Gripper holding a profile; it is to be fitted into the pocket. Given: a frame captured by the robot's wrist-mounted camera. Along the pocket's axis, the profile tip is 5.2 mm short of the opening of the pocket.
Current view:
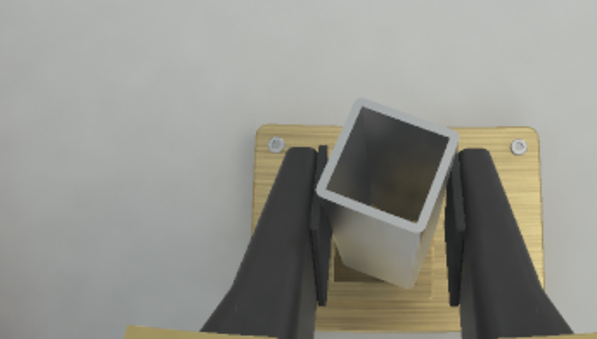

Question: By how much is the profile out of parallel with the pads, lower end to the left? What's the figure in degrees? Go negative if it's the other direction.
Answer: 0.0

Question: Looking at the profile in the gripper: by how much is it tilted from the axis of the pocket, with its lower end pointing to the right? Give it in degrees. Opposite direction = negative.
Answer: +1.0

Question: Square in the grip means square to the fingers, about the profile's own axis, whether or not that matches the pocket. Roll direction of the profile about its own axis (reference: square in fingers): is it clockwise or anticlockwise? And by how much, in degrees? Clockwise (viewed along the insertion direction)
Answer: clockwise, 21.0°

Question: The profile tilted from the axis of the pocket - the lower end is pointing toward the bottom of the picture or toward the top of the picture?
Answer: down

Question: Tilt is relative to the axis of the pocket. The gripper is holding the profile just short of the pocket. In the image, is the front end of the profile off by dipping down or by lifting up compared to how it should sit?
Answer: down

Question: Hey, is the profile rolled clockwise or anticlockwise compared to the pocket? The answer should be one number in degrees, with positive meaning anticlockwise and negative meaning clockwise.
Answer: -21.0

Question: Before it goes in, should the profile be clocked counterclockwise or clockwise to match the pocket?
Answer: counterclockwise

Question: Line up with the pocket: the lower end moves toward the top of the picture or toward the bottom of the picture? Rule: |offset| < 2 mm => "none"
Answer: none
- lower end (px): (389, 243)
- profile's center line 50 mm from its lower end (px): (388, 177)
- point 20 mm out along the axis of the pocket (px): (373, 238)
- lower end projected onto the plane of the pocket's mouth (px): (389, 245)
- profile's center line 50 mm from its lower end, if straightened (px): (394, 225)
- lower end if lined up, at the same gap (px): (374, 242)
